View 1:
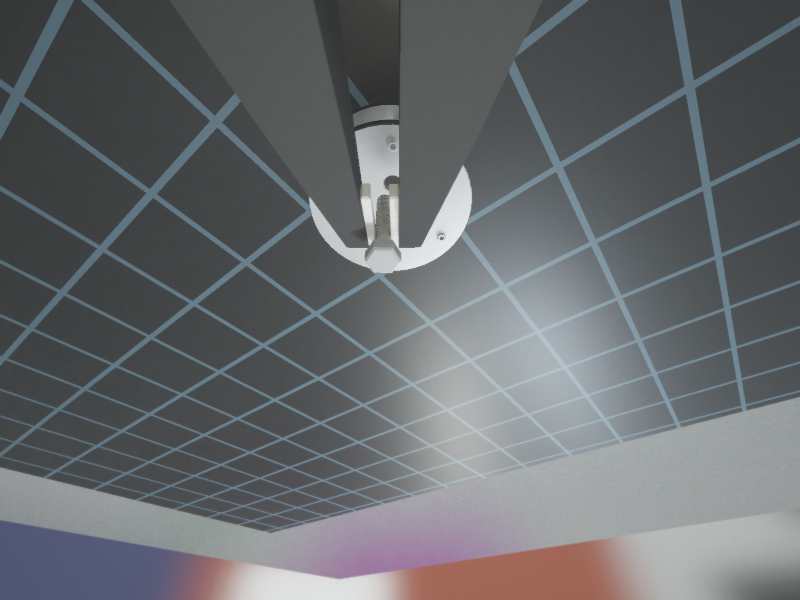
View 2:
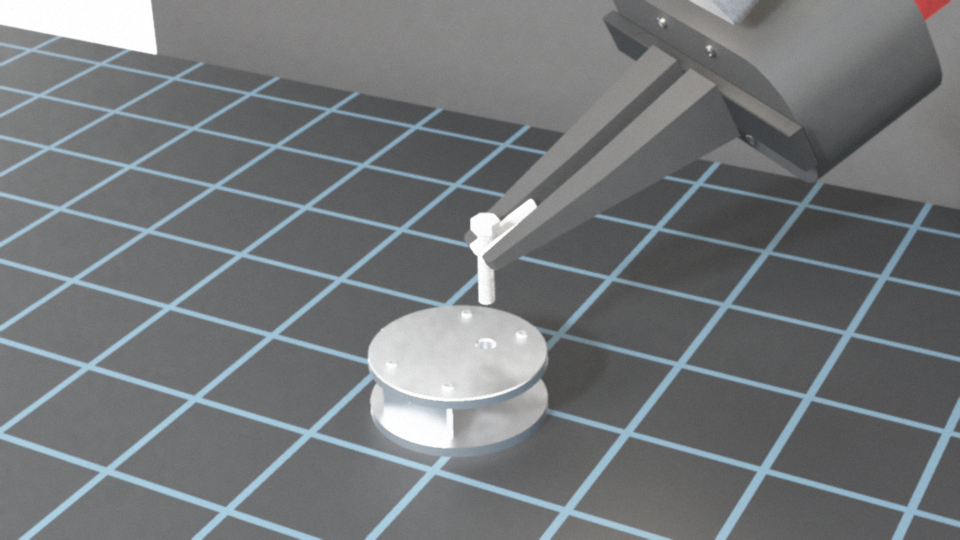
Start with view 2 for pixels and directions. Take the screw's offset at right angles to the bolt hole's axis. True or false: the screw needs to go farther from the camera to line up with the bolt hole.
False

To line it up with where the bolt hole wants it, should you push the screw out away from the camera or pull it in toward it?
Pull in

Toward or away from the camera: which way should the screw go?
Toward the camera

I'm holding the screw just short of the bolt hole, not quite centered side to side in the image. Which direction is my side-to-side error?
Rightward.
